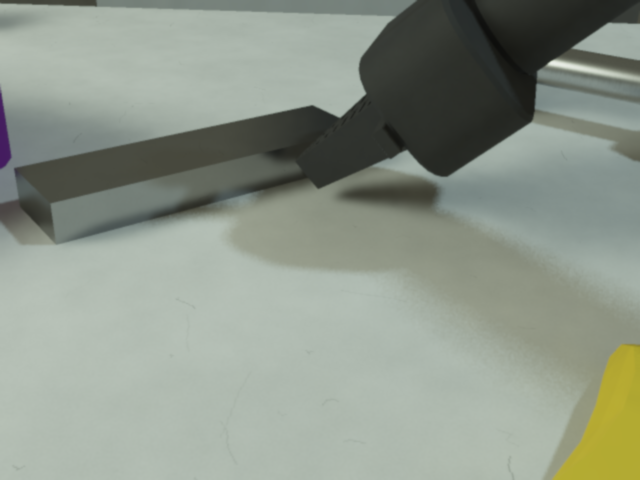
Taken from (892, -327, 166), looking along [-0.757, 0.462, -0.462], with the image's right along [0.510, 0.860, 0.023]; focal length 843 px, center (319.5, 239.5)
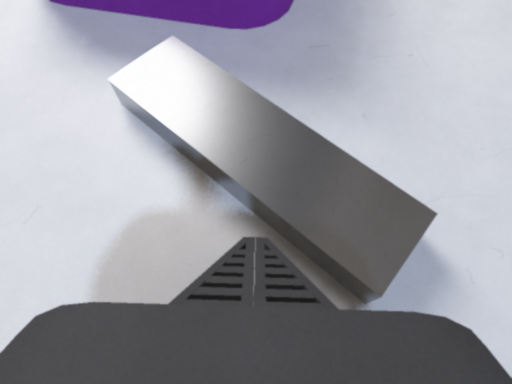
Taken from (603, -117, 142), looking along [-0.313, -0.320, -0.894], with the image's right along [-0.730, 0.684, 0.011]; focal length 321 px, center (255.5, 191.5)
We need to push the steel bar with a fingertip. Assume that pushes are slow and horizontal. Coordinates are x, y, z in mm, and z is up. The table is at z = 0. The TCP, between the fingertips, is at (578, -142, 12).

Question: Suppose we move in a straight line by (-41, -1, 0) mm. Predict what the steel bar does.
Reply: It slides, and turns counterclockwise by about 20° (seen from above).
